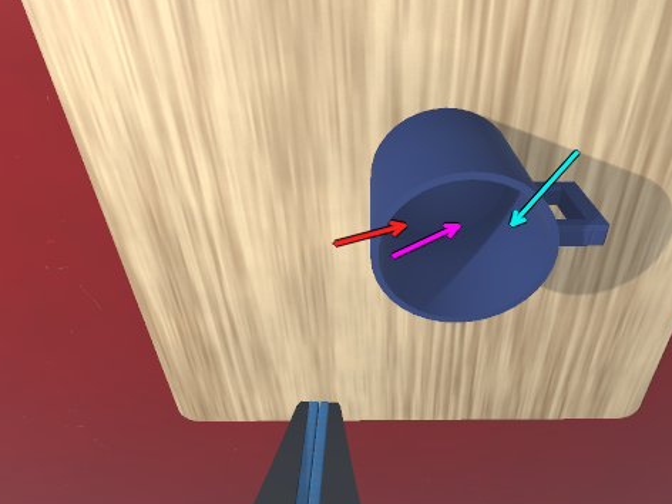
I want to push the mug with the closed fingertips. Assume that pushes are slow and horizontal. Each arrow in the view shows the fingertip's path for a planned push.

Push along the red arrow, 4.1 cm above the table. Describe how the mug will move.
It slides along with almost no turn.

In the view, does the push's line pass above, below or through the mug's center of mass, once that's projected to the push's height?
Through it

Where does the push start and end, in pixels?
From (335, 243) to (403, 225)
